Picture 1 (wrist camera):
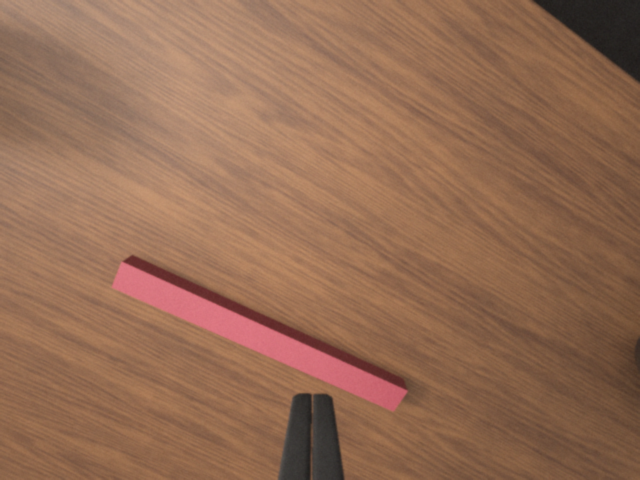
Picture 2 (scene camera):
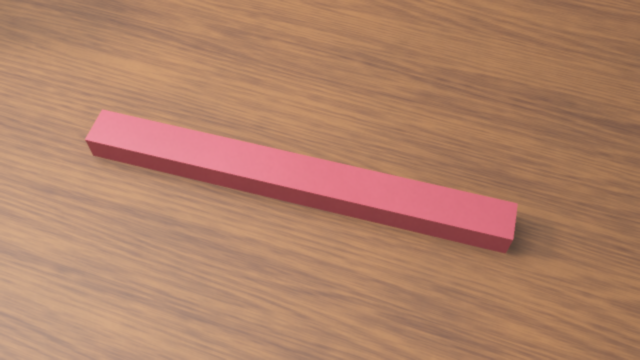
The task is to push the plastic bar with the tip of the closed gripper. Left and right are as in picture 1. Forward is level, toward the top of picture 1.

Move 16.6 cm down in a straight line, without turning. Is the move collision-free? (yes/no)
yes
